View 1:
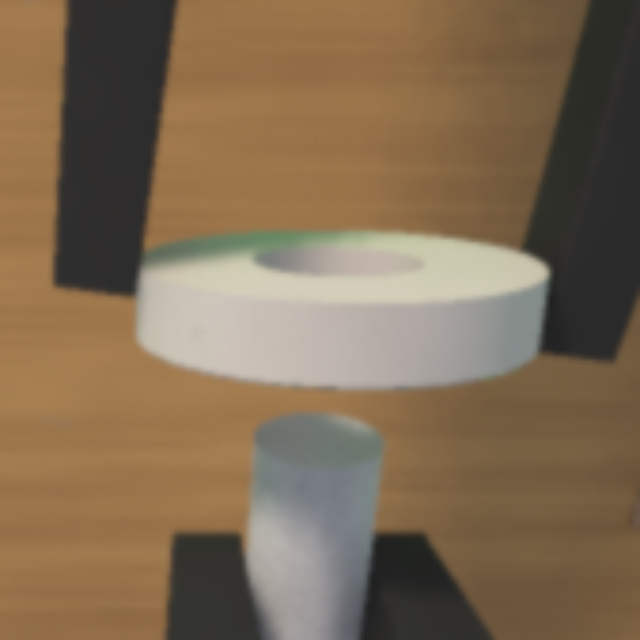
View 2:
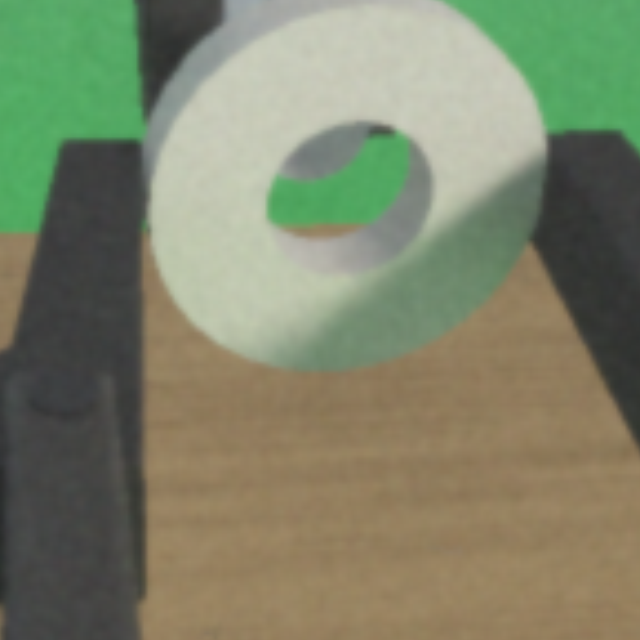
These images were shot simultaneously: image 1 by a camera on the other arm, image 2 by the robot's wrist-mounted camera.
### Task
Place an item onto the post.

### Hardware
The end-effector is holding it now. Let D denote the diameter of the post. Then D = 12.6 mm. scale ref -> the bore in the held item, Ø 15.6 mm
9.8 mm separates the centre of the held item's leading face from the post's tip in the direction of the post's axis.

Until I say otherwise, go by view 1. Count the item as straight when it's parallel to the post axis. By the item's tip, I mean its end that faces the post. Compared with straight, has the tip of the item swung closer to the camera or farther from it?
closer
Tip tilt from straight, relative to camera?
7° toward the camera.
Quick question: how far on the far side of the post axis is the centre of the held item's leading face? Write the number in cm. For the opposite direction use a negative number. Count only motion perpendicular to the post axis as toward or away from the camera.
0.15
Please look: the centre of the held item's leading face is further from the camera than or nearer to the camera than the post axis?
Further
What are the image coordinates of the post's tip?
(318, 439)
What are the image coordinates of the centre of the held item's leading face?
(332, 337)
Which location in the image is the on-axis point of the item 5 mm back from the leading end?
(336, 283)
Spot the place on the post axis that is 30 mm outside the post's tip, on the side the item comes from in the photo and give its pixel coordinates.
(348, 113)
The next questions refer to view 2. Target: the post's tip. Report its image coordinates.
(310, 121)
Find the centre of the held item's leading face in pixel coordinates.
(330, 166)
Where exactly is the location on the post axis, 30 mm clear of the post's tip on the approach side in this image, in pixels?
(404, 229)
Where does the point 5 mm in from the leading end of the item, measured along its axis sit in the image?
(344, 190)
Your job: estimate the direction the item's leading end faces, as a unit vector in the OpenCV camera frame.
[-0.13, -0.46, 0.88]
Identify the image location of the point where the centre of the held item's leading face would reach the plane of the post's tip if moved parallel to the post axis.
(304, 135)
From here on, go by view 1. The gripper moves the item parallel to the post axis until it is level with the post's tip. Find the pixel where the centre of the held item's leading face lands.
(323, 432)
